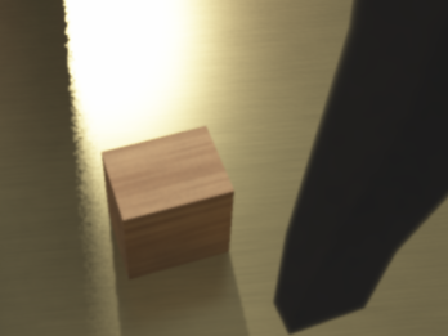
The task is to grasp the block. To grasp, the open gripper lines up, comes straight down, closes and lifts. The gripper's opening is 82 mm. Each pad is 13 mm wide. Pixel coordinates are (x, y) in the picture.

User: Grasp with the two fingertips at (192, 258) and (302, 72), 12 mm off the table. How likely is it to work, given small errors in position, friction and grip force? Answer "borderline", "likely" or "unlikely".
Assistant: unlikely
